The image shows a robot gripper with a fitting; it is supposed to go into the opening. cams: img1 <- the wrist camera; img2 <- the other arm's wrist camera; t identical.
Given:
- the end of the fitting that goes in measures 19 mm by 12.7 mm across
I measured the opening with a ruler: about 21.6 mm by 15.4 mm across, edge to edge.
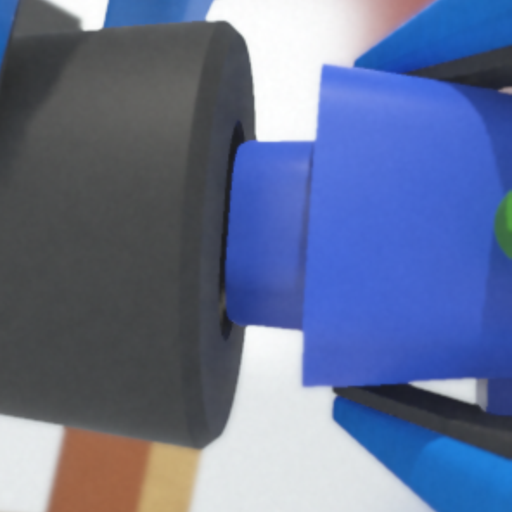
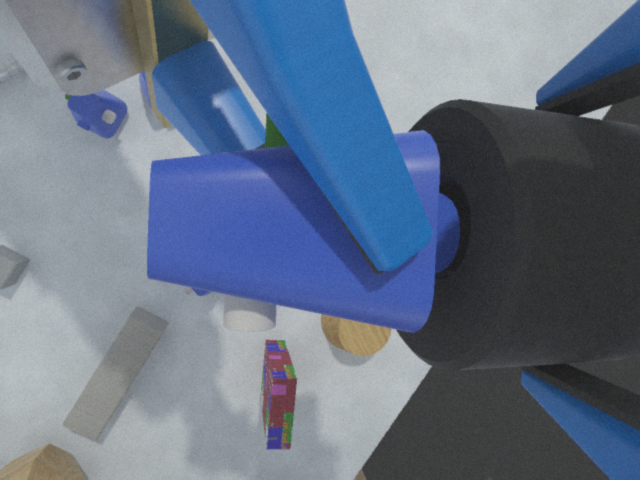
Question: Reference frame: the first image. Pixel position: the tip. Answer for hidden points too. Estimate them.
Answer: (236, 232)
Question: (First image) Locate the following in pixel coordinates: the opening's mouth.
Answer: (233, 230)
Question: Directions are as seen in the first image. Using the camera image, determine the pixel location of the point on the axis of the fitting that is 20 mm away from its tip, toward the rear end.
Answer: (469, 243)
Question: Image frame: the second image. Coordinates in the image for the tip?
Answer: (427, 233)
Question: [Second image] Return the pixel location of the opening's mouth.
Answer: (428, 227)
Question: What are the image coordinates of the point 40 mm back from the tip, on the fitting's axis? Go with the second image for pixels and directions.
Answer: (171, 221)
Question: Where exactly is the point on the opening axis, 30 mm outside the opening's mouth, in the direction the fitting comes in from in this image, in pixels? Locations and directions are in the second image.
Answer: (245, 218)
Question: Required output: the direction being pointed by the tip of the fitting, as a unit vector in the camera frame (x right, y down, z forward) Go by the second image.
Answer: [0.96, 0.04, 0.29]
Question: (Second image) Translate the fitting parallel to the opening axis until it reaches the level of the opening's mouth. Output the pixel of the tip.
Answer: (428, 233)
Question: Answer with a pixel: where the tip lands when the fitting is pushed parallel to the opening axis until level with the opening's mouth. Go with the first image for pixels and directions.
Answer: (234, 232)
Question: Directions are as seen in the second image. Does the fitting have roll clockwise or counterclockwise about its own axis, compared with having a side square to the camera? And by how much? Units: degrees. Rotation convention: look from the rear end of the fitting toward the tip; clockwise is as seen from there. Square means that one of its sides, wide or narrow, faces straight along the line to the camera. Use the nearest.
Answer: 0°
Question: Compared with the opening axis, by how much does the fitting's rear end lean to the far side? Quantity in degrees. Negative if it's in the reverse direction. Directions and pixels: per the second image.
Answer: 0
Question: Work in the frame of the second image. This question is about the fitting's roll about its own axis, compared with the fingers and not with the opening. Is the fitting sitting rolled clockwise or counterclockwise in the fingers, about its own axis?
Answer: Clockwise
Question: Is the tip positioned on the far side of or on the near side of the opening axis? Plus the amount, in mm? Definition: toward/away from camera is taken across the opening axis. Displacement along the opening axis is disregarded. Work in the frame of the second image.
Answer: 0.0 mm
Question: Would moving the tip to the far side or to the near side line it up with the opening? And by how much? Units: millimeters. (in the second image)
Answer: 0.0 mm
